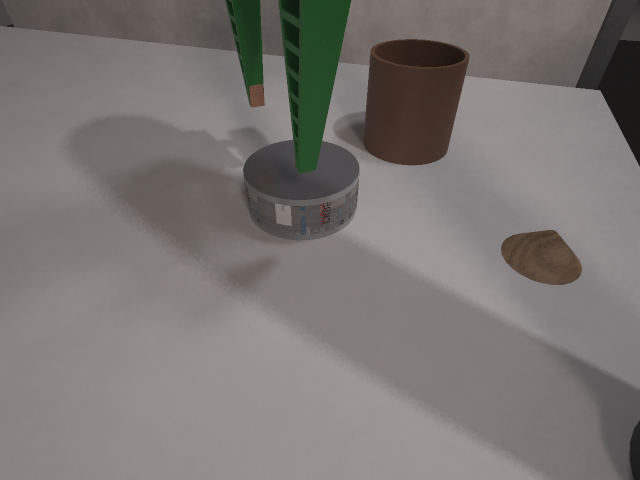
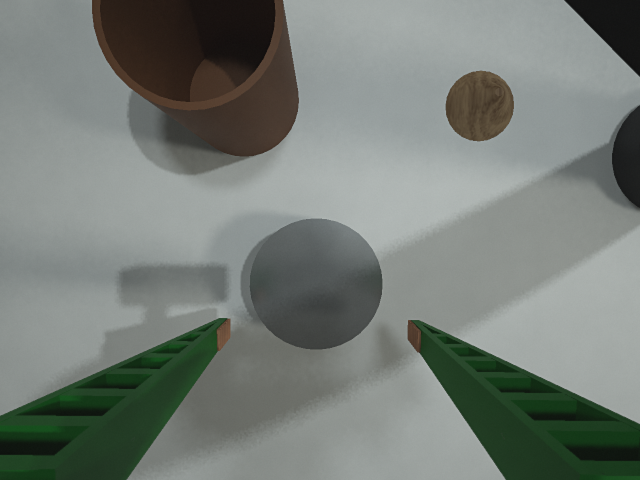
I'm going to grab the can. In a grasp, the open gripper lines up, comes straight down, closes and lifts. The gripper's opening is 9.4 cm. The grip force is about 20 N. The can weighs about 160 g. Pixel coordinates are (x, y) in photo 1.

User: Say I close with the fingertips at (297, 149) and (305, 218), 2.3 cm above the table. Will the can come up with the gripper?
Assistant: Yes
